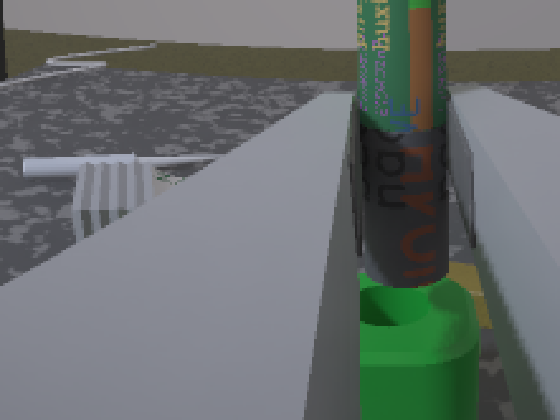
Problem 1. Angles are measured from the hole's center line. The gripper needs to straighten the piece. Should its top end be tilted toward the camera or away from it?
toward
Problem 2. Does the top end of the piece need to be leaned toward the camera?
Yes
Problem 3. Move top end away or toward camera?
toward
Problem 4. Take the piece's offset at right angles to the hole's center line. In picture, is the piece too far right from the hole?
Yes
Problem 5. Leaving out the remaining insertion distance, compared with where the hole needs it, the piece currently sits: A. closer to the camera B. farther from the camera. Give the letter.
A
